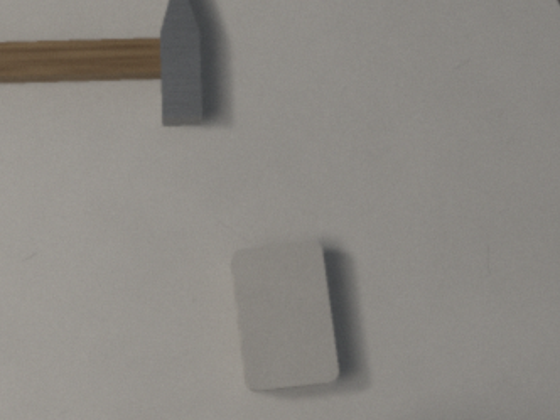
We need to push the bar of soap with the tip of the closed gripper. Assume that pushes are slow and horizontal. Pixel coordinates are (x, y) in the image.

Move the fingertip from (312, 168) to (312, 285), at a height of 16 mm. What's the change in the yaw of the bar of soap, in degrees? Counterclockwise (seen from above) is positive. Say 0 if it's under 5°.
-14
